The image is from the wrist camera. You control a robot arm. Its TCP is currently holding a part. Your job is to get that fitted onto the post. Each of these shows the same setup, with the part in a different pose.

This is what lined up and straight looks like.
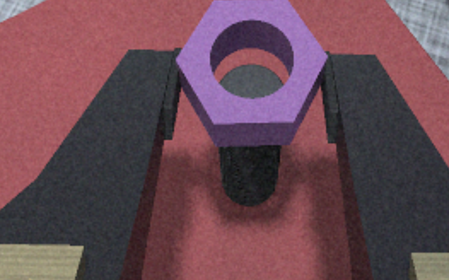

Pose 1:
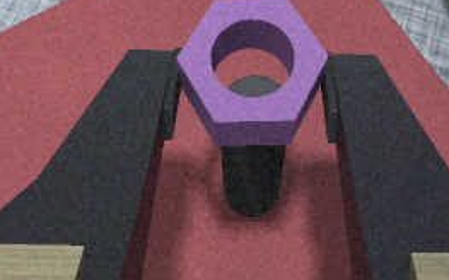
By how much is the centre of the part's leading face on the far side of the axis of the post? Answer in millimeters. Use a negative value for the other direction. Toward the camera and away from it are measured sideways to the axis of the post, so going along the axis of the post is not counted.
+1.4

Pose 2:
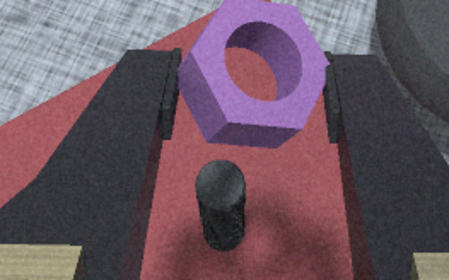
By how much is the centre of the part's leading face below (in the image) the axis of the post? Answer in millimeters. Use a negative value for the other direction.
+4.7

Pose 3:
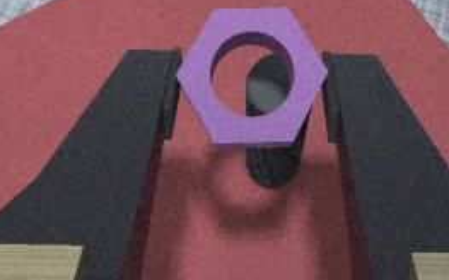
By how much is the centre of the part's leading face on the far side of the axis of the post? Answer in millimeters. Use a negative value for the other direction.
-3.7

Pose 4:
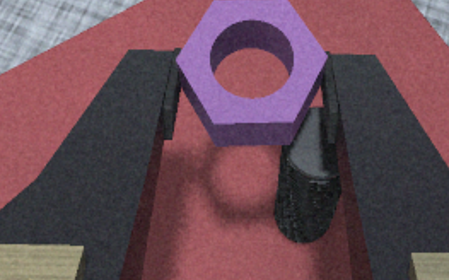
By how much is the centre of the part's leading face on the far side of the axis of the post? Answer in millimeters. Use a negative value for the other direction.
+5.2
